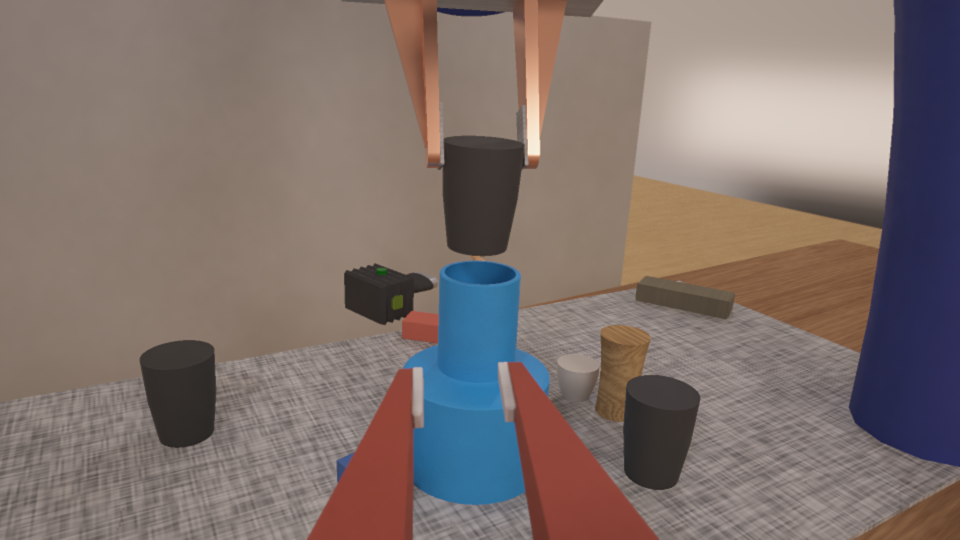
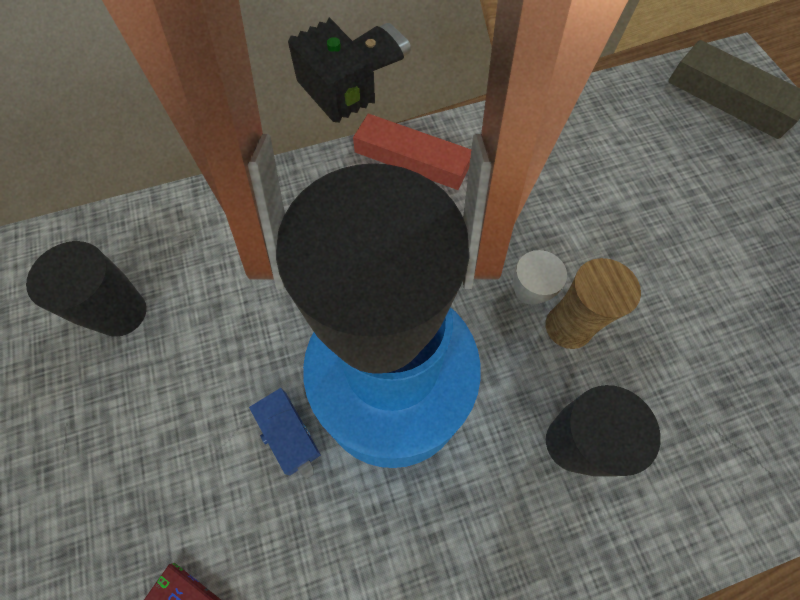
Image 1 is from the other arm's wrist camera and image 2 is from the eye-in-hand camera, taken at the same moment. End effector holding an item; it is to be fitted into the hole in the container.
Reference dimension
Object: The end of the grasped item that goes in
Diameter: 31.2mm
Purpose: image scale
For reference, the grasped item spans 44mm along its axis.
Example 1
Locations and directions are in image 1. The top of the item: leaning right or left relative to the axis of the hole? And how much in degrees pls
right, 1.2°

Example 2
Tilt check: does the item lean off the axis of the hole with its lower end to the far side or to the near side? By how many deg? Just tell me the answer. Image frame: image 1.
far side, 2.1°

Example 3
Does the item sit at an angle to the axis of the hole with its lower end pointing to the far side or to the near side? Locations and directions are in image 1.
far side

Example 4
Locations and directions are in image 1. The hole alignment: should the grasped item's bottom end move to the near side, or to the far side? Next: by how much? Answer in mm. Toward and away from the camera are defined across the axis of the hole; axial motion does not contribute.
far side, 7 mm

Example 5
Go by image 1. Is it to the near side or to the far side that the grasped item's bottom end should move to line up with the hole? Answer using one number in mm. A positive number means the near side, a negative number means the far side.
-7
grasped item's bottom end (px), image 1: (477,246)
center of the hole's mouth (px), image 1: (480,272)
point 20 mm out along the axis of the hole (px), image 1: (482,228)
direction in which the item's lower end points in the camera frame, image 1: [-0.06, 0.94, 0.34]
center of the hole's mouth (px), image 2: (391,319)
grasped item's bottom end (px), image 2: (377,324)
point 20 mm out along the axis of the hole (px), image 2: (390,291)
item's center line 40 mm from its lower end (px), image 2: (373,254)
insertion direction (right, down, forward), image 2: [0.00, 0.39, 0.92]
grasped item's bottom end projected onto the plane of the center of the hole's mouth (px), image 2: (379,342)
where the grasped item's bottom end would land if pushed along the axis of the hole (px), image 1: (475,277)

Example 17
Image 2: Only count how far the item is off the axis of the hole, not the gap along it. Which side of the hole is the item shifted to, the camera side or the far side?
The camera side, 7 mm.

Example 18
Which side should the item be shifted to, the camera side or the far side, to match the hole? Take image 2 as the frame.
The far side, 7 mm.

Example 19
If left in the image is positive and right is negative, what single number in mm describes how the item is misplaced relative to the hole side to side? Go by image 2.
+4 mm

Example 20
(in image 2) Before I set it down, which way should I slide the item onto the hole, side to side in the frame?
Right
